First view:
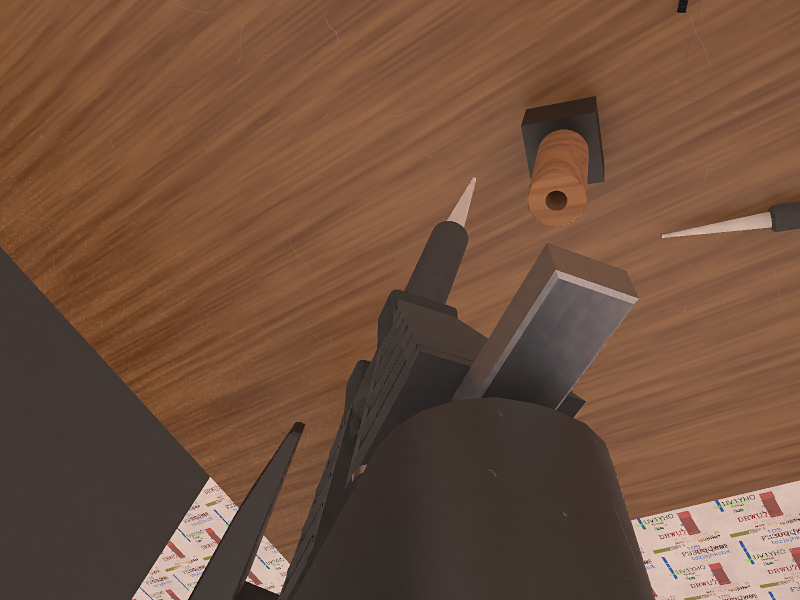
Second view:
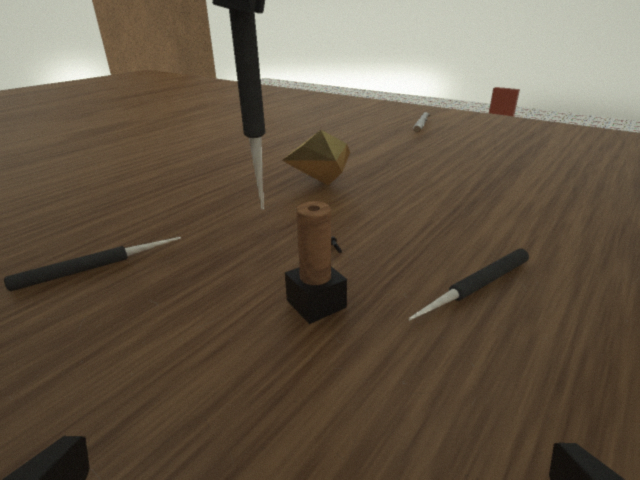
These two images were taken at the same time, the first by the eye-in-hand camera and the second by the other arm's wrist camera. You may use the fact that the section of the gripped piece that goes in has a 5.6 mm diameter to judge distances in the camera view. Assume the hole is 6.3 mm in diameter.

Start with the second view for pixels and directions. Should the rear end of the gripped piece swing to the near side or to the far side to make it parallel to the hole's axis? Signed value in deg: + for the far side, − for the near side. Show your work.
If it were straight, the gripped piece would be seen about 65° from end-on
It's seen about 63° from end-on
Its rear end leans 65 - 63 = 2° to the near side, so its tip points to the far side
Answer: +2
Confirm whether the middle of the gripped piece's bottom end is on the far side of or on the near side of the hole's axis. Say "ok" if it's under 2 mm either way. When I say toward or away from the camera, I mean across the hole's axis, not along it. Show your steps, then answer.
The second view: tip at (262, 208), hole at (313, 208)
The first view: tip at (474, 179), hole at (556, 200)
Let g be the gap along the axis, d the offset away from the second view's camera, and s the offset to the right in the second view
s ≈ -24.6 mm
In the second view it looks 0.3 mm out along the axis: 0.9 g + 0.43 d + 0.03 s = 0.3
In the first view it looks -3.7 mm out along the axis: 0.39 g - 0.9 d + 0.2 s = -3.7
Solving: g = 1.5 mm, d = -0.7 mm
Answer: ok
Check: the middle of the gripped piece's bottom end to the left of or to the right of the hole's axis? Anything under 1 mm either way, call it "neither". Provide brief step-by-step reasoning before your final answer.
Tip at (262, 208), hole at (313, 208)
Gap along the axis ≈ 1.5 mm
Pushed straight in, it lands at (262, 211)
Its miss has a component of 50.9 px left
Scale that way ≈ 2.06 px/mm
Offset = 50.9 / 2.06 = 24.7 mm
Answer: left
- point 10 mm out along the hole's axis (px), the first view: (554, 214)
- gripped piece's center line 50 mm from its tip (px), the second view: (251, 102)
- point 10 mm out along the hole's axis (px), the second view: (313, 189)
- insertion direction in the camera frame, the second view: [0.02, 0.87, 0.50]
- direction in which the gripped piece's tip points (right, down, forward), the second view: [0.02, 0.85, 0.53]
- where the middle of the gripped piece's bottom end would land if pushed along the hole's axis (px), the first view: (475, 177)
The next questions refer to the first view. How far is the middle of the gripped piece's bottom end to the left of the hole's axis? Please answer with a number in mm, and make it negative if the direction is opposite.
+24.6
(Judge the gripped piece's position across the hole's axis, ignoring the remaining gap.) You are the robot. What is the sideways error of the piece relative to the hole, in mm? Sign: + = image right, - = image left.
-24.6 mm
